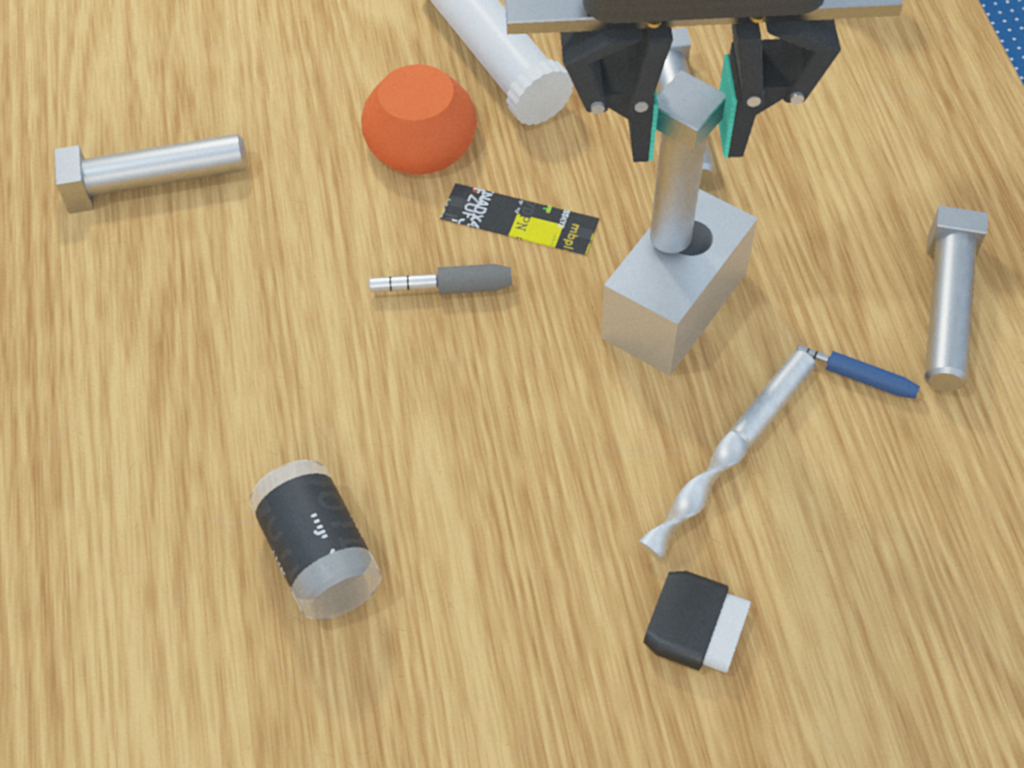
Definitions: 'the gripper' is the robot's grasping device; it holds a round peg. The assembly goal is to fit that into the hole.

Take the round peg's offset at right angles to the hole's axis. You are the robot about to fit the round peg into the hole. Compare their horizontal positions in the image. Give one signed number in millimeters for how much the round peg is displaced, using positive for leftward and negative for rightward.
+8.1 mm

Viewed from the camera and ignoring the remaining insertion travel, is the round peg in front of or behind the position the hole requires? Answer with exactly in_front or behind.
in_front

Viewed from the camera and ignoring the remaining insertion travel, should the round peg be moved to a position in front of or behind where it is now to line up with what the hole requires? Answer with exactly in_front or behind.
behind
